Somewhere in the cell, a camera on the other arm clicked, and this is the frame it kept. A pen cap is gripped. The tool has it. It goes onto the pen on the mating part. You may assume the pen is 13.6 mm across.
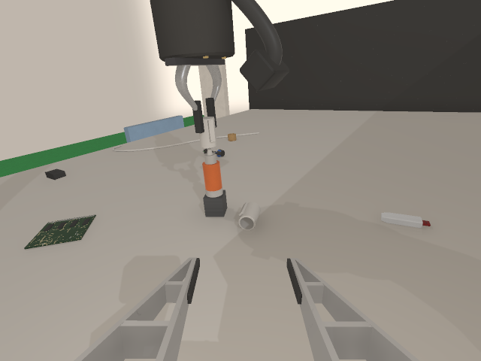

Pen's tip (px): (209, 148)
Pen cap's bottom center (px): (209, 146)
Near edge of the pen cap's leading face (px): (209, 148)
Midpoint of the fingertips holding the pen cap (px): (206, 130)
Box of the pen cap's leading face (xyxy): [200, 143, 217, 148]
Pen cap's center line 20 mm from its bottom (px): (206, 128)
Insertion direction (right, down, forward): [0.07, 0.93, 0.37]
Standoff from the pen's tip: 2.9 mm
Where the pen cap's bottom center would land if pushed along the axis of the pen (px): (209, 148)
